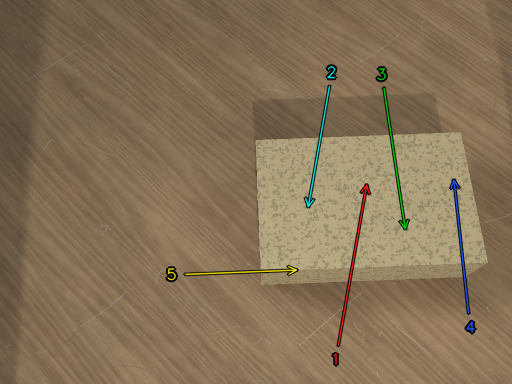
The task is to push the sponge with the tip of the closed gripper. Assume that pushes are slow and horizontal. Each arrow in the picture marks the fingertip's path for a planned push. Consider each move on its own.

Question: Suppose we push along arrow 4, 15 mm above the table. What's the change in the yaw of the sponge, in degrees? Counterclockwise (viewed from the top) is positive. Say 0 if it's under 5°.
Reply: 36

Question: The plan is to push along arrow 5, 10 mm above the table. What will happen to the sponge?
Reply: It slides, and turns counterclockwise by about 10° (seen from above).

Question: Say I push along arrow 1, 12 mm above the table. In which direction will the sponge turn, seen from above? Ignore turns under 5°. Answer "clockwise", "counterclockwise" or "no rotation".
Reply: no rotation
